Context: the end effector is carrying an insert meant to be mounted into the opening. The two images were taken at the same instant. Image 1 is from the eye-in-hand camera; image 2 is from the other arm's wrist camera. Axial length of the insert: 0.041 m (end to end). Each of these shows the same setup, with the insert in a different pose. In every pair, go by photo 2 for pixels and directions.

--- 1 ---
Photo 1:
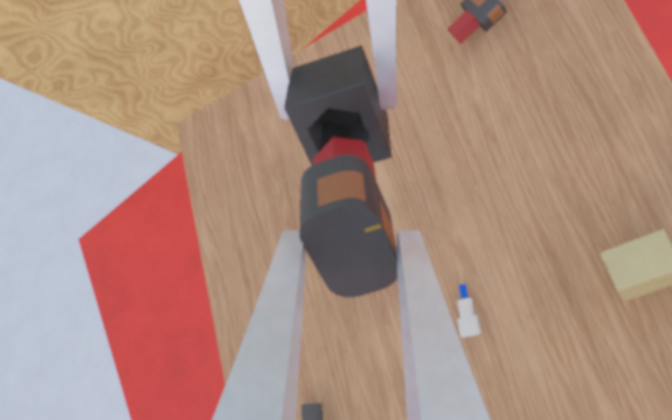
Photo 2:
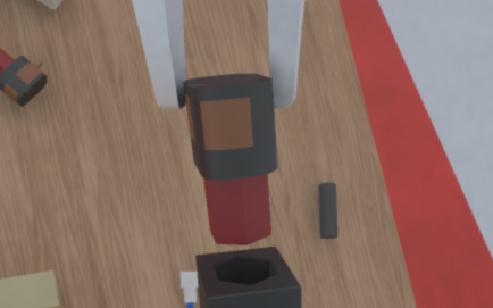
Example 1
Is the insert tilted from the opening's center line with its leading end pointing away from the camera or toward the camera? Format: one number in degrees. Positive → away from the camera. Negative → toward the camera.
-1
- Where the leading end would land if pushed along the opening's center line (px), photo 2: (241,263)

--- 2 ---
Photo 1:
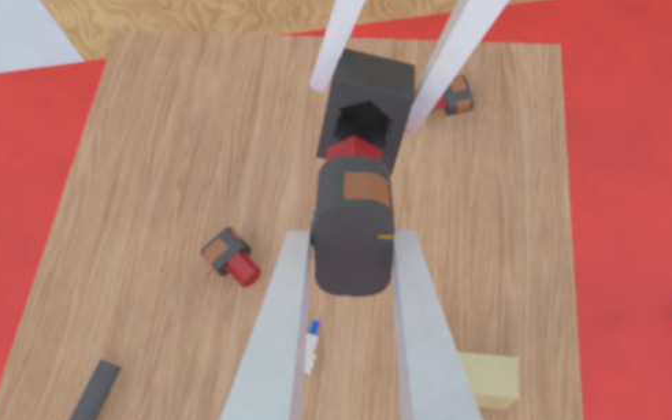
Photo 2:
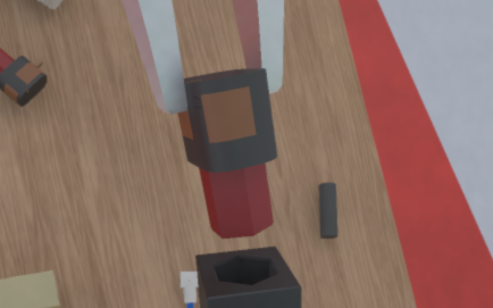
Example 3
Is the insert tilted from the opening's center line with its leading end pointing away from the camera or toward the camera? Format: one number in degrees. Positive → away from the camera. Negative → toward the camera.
-2
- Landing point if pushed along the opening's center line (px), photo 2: (243,260)
